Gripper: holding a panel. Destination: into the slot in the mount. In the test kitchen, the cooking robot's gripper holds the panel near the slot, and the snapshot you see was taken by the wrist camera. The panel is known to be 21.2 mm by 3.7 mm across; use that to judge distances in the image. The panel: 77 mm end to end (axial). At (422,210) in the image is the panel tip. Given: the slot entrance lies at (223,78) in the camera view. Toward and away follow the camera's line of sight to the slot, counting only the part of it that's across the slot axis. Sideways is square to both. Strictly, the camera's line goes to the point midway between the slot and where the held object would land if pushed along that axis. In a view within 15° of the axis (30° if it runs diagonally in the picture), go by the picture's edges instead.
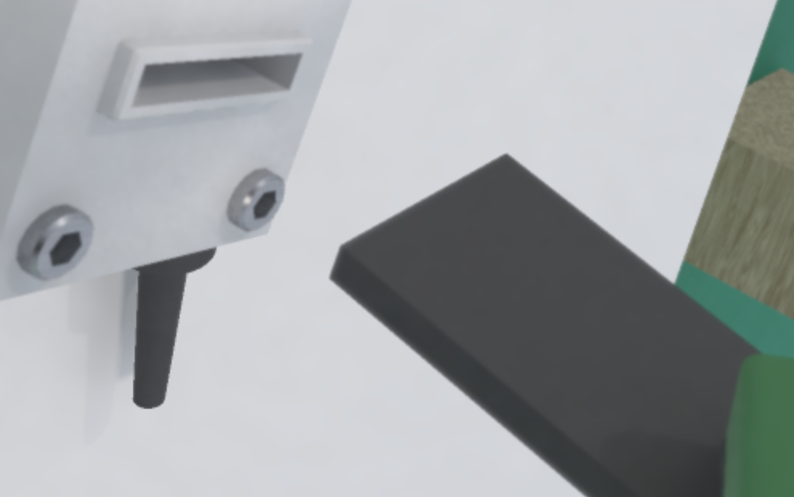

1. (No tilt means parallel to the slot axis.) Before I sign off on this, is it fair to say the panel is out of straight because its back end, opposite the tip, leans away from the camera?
Yes

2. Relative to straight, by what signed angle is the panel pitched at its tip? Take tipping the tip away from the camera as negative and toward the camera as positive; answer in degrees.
+4°

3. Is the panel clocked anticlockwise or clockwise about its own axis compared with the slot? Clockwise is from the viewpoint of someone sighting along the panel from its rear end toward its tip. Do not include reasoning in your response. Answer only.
anticlockwise

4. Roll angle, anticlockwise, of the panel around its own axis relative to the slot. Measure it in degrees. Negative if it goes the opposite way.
17

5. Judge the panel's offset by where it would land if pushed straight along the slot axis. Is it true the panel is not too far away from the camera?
Yes

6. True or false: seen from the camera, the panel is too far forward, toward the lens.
True
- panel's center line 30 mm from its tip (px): (692,431)
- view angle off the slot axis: 56°
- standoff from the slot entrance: 26.4 mm
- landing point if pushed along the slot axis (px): (191,81)
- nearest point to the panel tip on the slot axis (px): (448,203)
